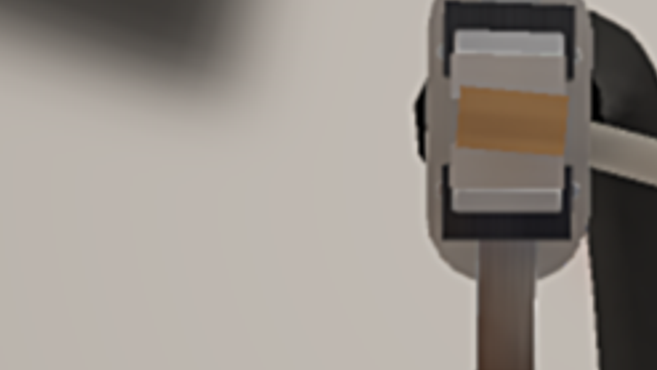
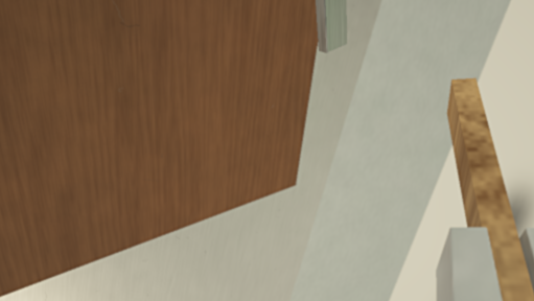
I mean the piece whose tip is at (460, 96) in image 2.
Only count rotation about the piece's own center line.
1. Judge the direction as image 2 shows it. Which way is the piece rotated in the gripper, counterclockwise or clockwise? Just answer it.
Counterclockwise
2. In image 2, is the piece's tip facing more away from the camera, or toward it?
Away
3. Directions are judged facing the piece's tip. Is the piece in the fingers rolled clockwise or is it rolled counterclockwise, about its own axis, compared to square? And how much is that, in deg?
Clockwise, 4 degrees
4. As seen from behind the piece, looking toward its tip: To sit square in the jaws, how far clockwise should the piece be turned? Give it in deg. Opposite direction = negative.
4
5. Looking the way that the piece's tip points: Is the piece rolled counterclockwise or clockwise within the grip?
Counterclockwise
